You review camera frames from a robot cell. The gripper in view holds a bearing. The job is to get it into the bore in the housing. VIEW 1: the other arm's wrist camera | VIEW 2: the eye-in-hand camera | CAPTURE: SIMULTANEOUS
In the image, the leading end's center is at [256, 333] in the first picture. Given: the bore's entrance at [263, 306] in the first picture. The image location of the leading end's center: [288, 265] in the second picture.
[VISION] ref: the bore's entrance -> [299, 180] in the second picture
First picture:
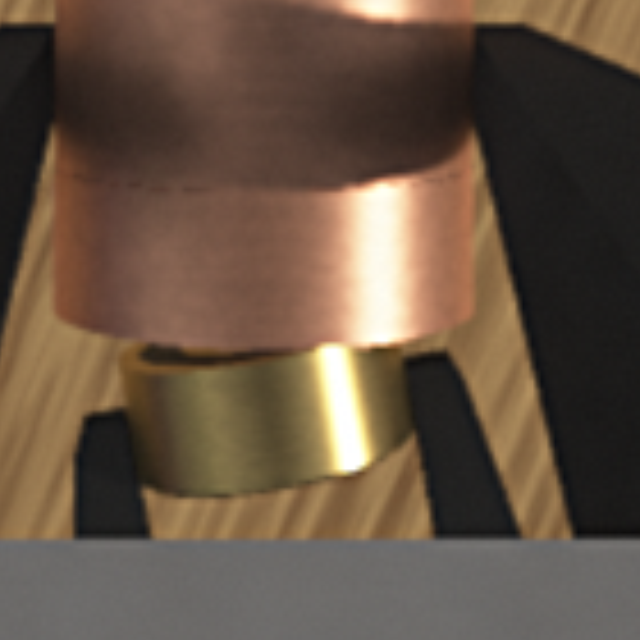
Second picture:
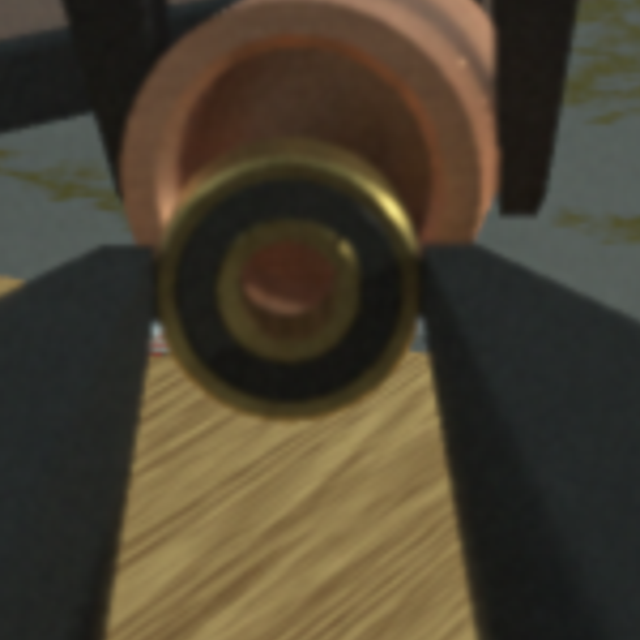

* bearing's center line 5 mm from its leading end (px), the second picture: [288, 281]
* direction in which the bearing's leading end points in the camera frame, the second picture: [0.01, -0.14, 0.99]
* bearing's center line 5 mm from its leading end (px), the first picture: [269, 410]
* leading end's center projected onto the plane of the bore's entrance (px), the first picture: [256, 290]
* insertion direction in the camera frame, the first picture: [0.00, -1.00, 0.02]
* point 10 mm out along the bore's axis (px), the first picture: [263, 467]
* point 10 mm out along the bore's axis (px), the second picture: [274, 209]
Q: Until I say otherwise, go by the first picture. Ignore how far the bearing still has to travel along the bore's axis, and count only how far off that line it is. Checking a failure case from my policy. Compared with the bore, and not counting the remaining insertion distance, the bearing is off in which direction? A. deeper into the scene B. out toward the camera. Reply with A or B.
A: A
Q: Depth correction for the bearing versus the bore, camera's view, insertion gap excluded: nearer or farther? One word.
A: nearer
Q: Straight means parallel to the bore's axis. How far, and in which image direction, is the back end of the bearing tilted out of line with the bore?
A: 10° to the right
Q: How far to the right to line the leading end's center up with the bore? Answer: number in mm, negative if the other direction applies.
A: 0.5
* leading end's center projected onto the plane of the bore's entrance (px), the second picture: [294, 256]
